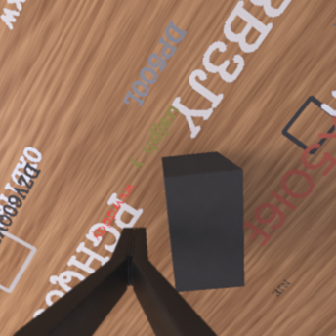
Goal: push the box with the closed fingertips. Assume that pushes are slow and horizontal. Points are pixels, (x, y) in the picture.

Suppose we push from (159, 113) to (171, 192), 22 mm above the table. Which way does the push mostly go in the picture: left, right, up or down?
down

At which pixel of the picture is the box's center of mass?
(198, 214)

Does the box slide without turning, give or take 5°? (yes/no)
no
